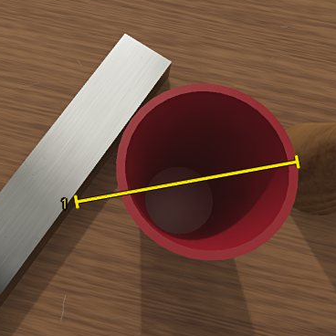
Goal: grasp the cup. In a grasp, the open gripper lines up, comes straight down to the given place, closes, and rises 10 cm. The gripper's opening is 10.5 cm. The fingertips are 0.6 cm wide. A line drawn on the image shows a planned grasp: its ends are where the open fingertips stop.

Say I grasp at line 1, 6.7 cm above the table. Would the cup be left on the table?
No.
